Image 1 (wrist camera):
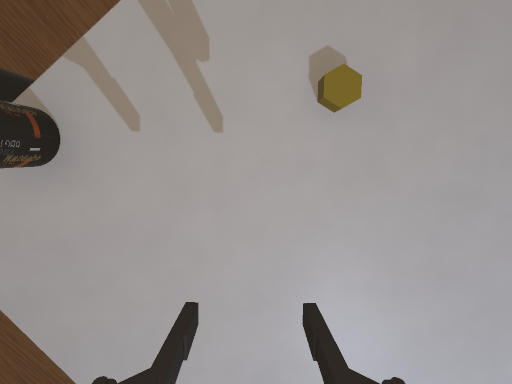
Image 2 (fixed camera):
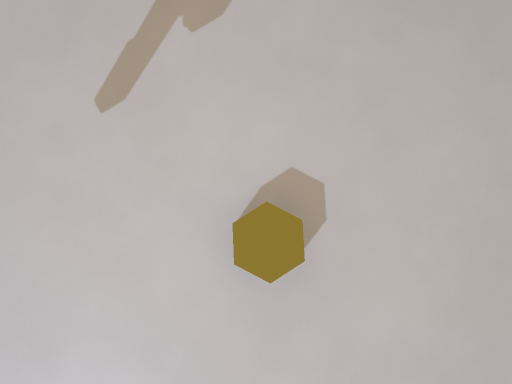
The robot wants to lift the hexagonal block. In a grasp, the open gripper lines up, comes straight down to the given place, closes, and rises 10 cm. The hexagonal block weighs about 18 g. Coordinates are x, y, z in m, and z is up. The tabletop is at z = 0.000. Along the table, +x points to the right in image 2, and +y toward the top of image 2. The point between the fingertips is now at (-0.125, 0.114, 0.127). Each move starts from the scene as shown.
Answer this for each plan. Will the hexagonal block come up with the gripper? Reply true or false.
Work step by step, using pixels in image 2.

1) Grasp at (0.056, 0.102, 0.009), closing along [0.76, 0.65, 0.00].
Open fingertips: (267, 333) and (355, 256)
Their height above the table: 0.009 m
Way in: clear.
Between the pads: nothing. They close 0.010 m to the side of it.
Answer: false

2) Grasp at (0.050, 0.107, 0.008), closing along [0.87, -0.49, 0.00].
Open fingertips: (246, 254) and (348, 311)
Their height above the table: 0.008 m
Way in: a finger hits the hexagonal block at (251, 244).
Answer: false
